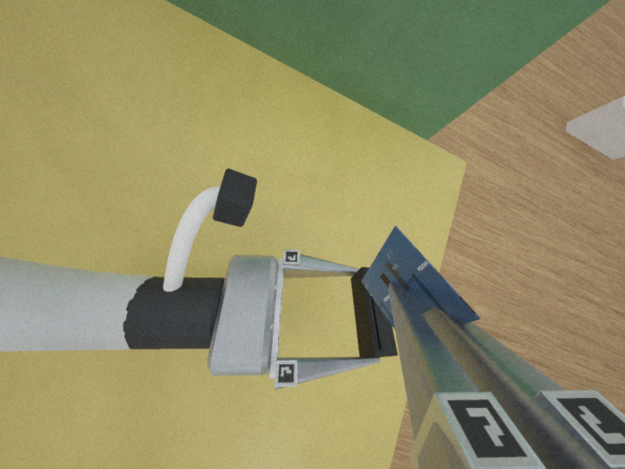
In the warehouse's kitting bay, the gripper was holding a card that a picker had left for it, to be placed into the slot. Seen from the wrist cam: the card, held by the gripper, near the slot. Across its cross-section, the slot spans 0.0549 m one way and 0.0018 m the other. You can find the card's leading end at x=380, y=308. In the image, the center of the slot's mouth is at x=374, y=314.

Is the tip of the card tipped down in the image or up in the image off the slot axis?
down
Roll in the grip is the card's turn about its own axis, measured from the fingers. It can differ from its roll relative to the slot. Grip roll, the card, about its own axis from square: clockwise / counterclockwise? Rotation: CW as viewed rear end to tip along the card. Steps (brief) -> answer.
Across its tip, its midline runs from x=362, y=282 to x=401, y=339
Square in the fingers, that would run from x=375, y=279 to x=387, y=343
So it's rolled about 28° counterclockwise
Answer: counterclockwise
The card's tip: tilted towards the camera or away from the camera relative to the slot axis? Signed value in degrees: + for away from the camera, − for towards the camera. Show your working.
If it were straight, the card would be seen about 30° from end-on
It's seen about 22° from end-on
Its rear end leans 30 - 22 = 8° towards the camera, so its tip points away from the camera
Answer: 8
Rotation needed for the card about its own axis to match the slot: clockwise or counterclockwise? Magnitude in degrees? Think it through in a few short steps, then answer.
Across its tip, its midline runs from x=362, y=282 to x=401, y=339
Matched to the slot, that would run from x=375, y=279 to x=387, y=343
So it's rolled about 28° counterclockwise
Answer: clockwise, 28°
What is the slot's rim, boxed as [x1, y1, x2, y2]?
[369, 285, 381, 348]
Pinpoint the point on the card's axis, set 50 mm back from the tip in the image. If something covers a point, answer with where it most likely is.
x=404, y=289
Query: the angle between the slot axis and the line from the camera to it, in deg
28°
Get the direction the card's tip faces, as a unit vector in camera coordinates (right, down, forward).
[-0.02, 0.53, 0.85]
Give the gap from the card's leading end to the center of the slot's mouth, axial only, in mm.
19.1 mm
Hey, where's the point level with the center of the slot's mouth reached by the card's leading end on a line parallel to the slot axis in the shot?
x=371, y=313
